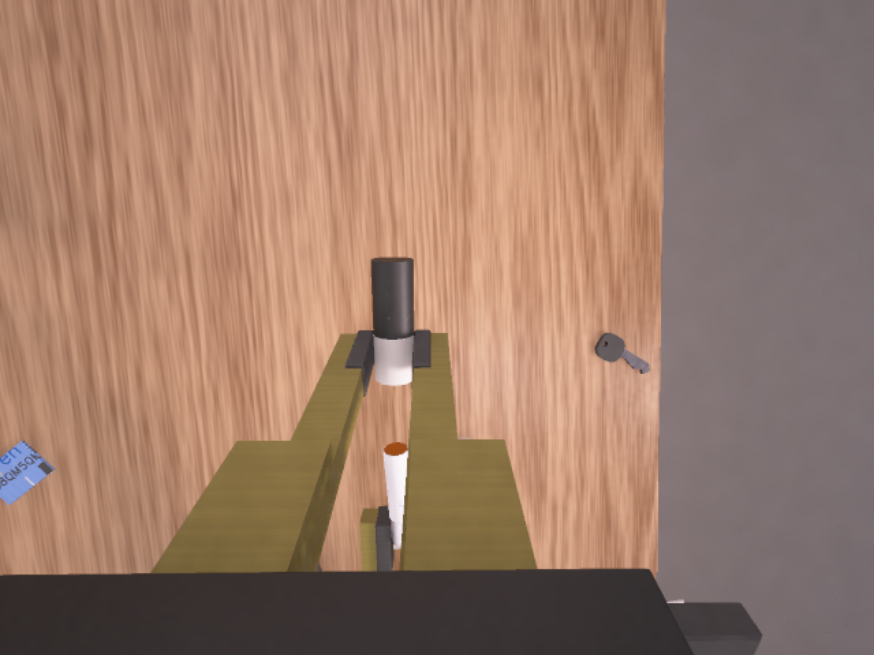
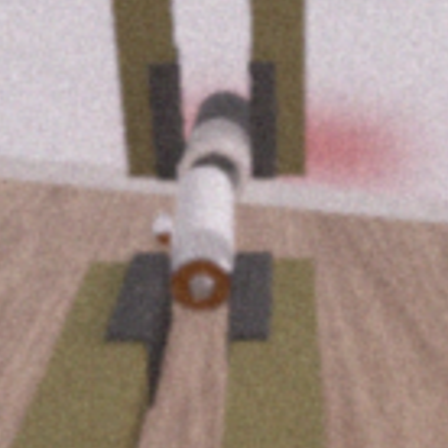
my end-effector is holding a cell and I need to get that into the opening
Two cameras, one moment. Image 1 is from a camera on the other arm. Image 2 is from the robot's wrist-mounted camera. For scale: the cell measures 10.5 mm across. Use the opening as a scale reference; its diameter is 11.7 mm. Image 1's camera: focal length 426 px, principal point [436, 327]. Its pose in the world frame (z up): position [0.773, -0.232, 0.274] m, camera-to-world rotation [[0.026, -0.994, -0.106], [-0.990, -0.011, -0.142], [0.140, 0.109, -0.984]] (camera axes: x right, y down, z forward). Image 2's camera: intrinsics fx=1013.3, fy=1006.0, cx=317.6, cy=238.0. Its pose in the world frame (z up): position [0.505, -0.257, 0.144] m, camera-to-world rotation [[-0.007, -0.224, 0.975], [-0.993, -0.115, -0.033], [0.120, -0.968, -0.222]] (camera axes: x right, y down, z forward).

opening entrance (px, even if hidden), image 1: [395, 378]
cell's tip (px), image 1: [395, 448]
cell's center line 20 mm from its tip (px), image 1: [399, 490]
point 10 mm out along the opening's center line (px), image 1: [395, 400]
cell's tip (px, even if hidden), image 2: [205, 191]
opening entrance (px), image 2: [214, 176]
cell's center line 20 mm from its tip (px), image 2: [203, 229]
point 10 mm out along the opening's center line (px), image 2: [211, 191]
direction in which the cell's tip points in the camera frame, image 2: [-0.09, -0.39, 0.92]
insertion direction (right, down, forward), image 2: [-0.03, -0.39, 0.92]
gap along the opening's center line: 28.2 mm
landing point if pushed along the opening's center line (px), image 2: [213, 148]
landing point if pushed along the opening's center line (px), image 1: [394, 384]
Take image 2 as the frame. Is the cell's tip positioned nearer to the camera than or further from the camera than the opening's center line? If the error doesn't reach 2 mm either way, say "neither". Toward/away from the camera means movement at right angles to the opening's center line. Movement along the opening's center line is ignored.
nearer
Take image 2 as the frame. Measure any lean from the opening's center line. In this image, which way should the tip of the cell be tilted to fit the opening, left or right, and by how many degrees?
Right, 3 degrees
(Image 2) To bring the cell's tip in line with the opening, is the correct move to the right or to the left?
right
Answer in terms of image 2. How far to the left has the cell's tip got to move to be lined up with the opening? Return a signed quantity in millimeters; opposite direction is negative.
-1.3
